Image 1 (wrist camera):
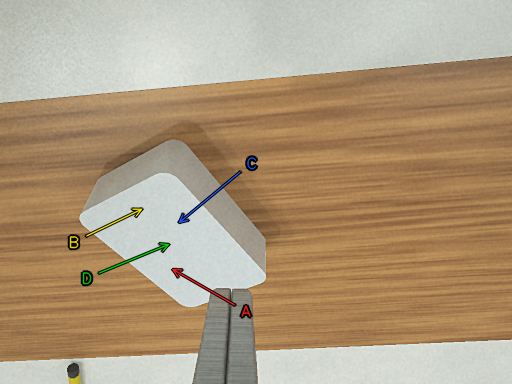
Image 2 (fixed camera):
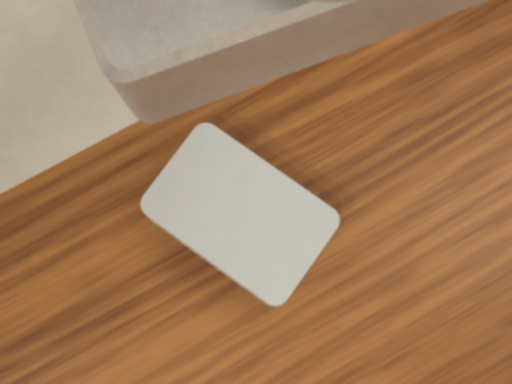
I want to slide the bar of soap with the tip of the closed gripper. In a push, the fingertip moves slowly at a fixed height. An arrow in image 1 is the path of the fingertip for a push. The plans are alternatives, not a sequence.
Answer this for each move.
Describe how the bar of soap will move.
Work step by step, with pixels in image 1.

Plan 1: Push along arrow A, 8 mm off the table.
Center of mass: (183, 232)
Path: (234, 305) to (173, 269)
Looking along the push, its line passes 32 mm left of the center of mass.
Pushing on the left turns it clockwise.
Answer: It slides, and turns clockwise by about 15° (seen from above).

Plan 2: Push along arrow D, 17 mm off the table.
Center of mass: (183, 232)
Path: (98, 273) to (168, 244)
The line of the push goes through the center of mass.
That leaves almost no lever to turn it.
Answer: It slides along with almost no turn.
